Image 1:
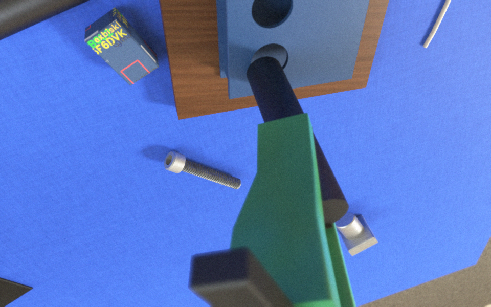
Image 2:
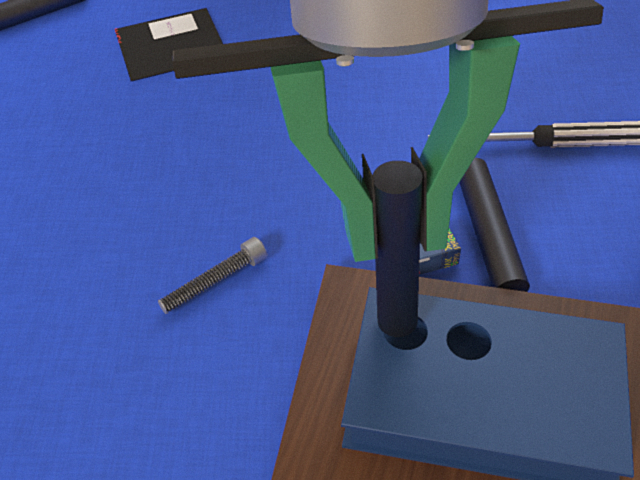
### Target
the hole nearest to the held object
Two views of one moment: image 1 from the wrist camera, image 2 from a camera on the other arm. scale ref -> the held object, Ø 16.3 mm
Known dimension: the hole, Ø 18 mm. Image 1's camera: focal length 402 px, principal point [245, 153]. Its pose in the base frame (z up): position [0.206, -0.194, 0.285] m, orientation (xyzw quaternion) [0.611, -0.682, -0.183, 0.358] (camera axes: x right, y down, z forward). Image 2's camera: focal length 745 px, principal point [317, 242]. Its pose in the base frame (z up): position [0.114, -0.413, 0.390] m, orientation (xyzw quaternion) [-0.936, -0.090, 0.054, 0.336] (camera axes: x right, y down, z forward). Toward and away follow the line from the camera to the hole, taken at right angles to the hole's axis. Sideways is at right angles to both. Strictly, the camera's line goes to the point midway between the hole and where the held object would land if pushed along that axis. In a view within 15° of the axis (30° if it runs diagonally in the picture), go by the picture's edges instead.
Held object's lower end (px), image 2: [397, 320]
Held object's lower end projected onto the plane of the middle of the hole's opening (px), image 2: [397, 323]
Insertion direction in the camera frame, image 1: [-0.26, -0.69, 0.68]
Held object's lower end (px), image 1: [263, 71]
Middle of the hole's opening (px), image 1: [269, 61]
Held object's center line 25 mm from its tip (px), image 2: [397, 281]
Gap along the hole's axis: 0.0018 m
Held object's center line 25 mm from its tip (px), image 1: [279, 107]
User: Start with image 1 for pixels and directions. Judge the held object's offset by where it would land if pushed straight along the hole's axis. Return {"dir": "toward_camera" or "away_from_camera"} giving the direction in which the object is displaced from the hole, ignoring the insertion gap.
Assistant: {"dir": "away_from_camera"}
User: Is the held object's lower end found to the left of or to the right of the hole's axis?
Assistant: Left
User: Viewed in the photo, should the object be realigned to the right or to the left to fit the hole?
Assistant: Right
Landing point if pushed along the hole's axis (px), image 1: [262, 69]
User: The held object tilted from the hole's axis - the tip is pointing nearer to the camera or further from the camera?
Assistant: Nearer
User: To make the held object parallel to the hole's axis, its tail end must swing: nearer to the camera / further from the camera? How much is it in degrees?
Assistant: 1.5° nearer
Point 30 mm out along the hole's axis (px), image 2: [409, 286]
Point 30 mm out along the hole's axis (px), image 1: [292, 100]
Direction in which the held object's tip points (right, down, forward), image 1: [-0.23, -0.73, 0.65]
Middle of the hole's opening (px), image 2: [405, 331]
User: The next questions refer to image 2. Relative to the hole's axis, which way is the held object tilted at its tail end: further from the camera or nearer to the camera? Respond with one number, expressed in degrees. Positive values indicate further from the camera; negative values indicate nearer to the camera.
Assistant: 2.3
